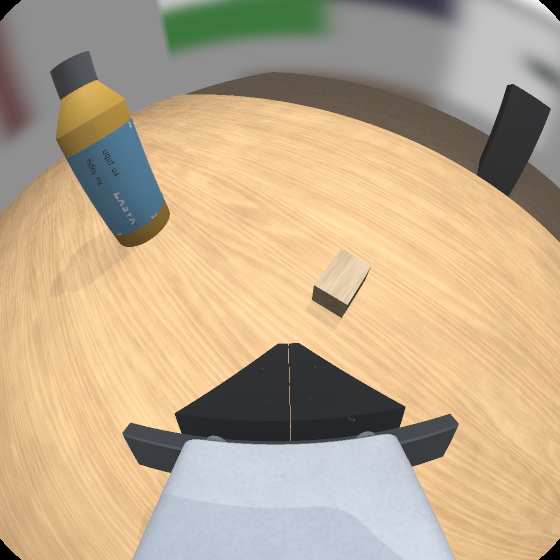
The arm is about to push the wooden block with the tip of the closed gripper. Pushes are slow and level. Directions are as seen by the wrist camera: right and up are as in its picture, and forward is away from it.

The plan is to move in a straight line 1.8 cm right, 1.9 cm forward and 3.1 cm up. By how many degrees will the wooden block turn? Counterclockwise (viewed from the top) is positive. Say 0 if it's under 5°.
-17

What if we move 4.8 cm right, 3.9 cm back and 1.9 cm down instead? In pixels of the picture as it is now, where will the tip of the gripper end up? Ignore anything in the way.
(413, 423)
